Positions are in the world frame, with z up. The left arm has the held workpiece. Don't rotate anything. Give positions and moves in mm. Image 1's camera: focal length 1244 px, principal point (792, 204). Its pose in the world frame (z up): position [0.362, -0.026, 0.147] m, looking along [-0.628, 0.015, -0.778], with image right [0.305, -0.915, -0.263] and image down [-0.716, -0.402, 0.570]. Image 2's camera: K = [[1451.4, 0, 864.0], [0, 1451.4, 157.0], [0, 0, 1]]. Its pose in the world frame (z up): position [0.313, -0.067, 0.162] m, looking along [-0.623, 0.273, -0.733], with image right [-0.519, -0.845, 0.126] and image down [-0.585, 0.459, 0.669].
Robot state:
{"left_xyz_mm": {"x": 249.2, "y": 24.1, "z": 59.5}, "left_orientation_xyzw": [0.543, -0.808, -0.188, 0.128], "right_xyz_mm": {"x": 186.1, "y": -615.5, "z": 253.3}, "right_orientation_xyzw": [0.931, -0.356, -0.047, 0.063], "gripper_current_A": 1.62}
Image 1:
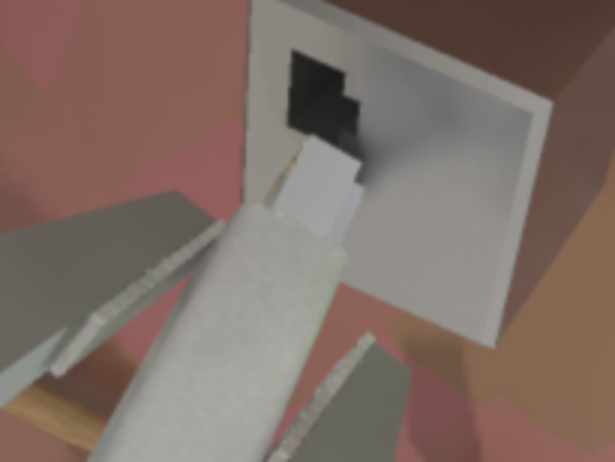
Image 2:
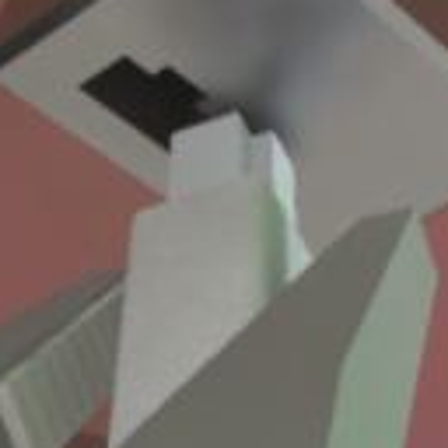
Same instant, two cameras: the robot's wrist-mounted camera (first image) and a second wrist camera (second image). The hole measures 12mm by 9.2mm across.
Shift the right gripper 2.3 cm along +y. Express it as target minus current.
{"x": 0.0, "y": 23.0, "z": 0.0}

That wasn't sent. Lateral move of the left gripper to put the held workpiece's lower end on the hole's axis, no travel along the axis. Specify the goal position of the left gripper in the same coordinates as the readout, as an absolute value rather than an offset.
{"x": 258.2, "y": 26.3, "z": 59.5}
